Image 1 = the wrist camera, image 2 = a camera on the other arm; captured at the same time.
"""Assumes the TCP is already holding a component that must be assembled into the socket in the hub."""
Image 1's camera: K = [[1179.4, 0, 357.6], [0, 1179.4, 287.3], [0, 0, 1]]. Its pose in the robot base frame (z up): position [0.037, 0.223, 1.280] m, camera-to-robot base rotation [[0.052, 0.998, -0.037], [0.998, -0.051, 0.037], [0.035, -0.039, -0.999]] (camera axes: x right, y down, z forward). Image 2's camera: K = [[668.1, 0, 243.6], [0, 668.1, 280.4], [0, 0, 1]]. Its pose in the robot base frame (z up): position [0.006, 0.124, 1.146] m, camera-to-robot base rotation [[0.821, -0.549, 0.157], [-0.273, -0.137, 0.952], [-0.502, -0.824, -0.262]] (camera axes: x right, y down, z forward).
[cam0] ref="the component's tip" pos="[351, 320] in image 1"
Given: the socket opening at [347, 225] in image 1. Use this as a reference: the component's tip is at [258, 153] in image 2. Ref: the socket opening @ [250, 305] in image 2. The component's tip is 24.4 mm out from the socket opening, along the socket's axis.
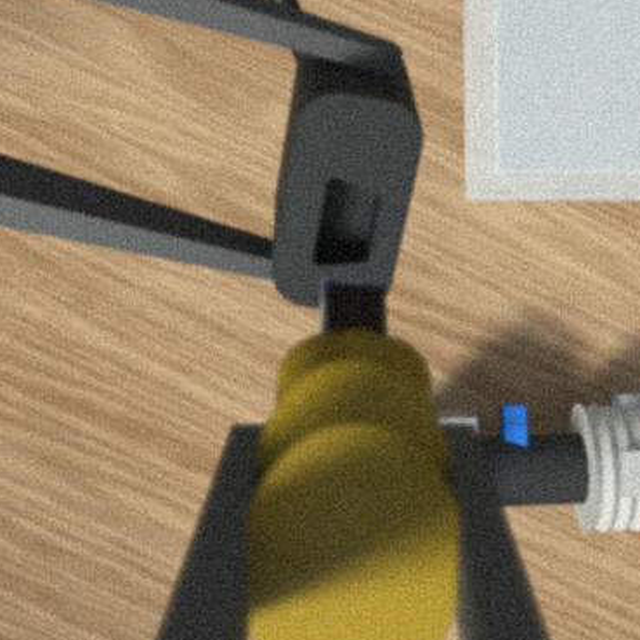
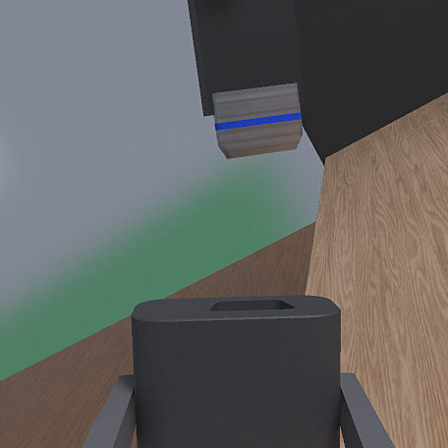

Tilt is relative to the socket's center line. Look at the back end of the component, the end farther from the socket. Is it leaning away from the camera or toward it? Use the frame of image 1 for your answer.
Toward it
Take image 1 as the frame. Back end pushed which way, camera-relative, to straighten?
Away from the camera.
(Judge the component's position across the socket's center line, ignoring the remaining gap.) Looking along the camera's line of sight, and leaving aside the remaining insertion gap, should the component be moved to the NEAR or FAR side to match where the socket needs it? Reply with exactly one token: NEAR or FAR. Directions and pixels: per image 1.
NEAR
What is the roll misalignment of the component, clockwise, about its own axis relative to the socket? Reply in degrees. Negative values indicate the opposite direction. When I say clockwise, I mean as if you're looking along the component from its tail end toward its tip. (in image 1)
-7
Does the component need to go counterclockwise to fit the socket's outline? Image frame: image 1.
No
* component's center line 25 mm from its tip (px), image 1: [351, 412]
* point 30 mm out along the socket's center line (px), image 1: [356, 332]
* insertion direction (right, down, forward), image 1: [-0.04, -0.47, 0.88]
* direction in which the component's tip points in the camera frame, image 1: [0.00, -0.36, 0.93]
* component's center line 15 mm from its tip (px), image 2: [246, 55]
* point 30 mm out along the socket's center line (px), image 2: [248, 118]
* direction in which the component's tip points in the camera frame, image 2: [0.13, 0.97, 0.23]
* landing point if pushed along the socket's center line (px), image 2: [260, 304]
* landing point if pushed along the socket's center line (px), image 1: [345, 235]
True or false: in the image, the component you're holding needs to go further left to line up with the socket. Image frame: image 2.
True
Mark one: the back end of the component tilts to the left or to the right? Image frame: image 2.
left
